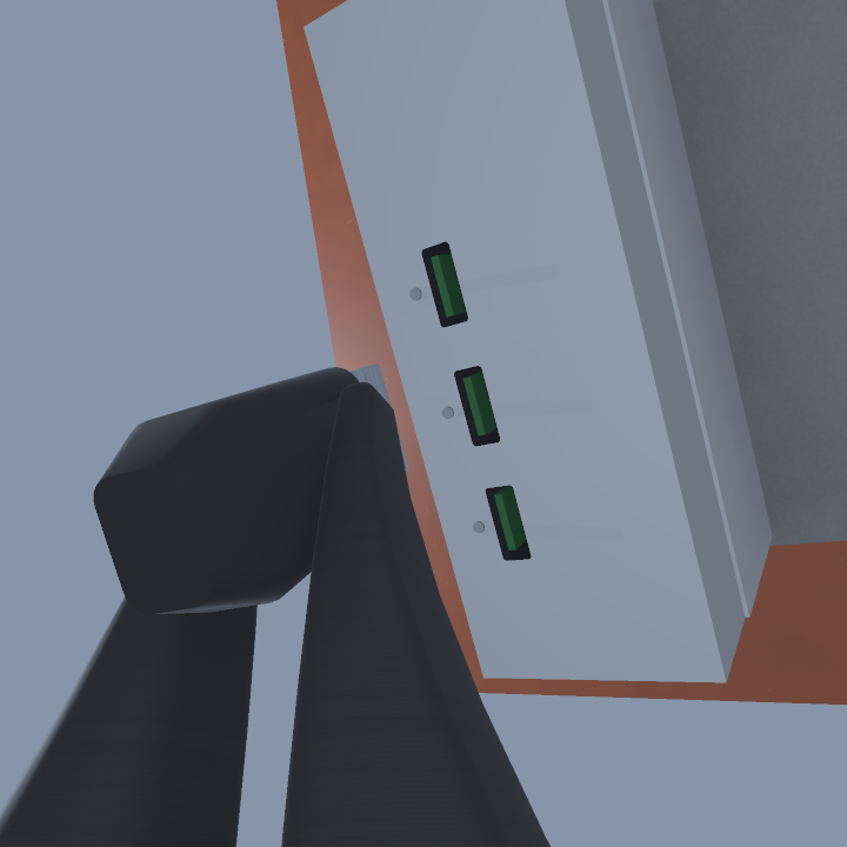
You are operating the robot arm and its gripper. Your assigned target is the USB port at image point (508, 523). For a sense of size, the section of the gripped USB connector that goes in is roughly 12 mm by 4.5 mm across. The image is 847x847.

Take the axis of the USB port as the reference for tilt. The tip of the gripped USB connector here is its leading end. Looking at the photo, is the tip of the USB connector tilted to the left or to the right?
To the left.
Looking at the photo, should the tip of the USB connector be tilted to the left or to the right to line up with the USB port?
To the right.
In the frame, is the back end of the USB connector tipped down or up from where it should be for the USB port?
up
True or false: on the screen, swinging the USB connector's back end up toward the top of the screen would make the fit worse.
True
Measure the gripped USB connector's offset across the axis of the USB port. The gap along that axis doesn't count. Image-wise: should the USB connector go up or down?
Down
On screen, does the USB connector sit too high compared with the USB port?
Yes
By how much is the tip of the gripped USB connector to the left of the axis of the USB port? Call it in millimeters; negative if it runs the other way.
-0.7
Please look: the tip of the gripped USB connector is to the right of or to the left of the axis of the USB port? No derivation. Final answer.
Right
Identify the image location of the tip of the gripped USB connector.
(376, 421)
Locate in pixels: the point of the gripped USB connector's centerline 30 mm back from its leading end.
(219, 505)
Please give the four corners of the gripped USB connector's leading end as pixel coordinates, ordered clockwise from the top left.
(342, 372), (379, 362), (410, 470), (372, 478)
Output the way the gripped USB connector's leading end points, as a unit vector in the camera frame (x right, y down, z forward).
[0.30, -0.20, 0.93]
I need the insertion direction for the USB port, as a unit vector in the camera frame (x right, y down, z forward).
[0.49, -0.23, 0.84]
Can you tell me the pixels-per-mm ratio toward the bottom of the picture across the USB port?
5.7
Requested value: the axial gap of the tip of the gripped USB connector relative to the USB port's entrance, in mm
39.2 mm
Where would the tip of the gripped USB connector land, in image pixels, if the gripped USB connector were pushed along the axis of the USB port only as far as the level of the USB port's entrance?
(517, 361)
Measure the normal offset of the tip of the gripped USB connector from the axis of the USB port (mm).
26.6 mm
